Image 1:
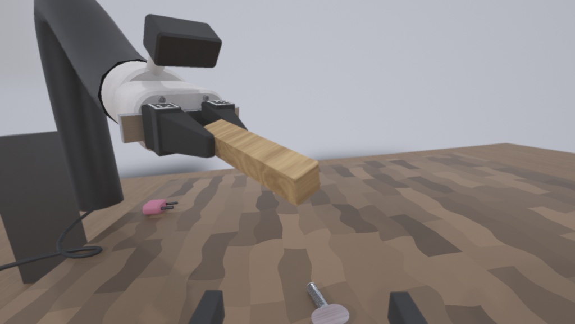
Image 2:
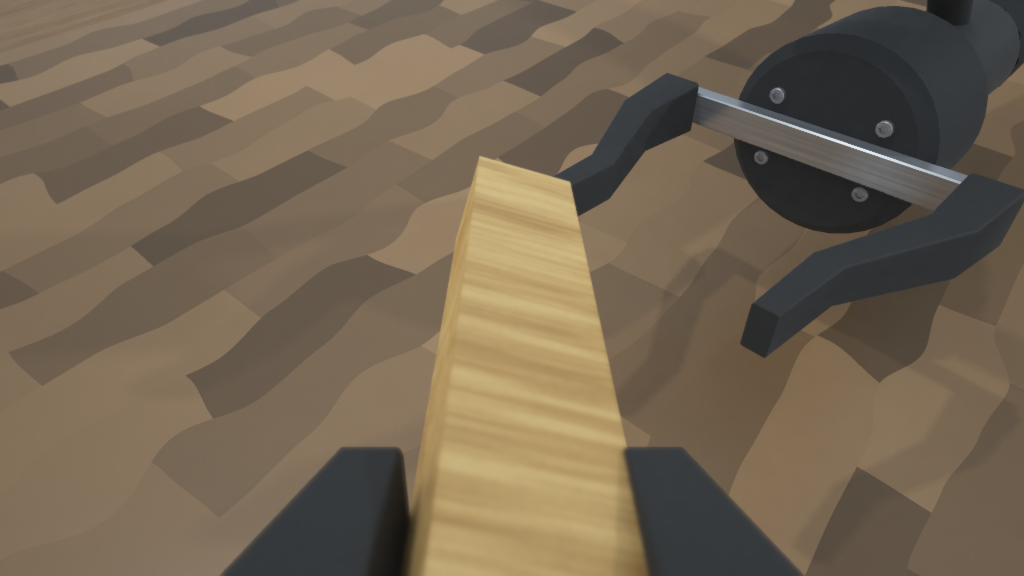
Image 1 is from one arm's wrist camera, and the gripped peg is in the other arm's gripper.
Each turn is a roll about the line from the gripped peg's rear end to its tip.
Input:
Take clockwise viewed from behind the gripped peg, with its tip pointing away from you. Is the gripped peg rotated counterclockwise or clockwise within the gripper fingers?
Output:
clockwise
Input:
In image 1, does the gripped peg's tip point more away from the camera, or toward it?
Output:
toward
